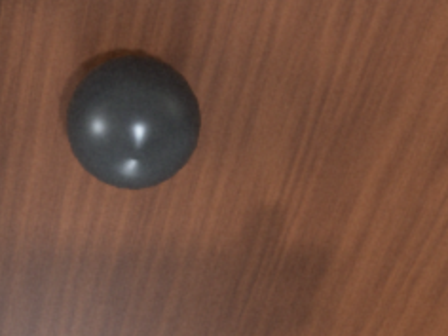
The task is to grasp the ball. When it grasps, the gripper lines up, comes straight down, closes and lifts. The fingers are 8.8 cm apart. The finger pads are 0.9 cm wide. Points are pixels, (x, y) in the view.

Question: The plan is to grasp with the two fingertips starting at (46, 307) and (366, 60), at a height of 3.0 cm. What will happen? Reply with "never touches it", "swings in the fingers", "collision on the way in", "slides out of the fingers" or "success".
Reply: never touches it
